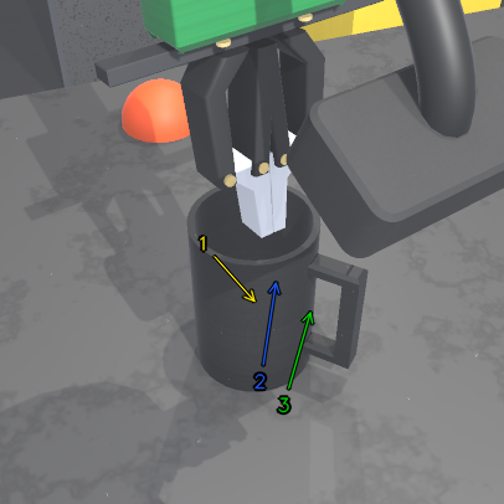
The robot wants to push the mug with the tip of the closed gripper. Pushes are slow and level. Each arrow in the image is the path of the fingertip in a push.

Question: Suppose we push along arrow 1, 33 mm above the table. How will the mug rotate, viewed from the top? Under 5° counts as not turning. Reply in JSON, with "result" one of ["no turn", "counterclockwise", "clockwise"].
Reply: {"result": "no turn"}
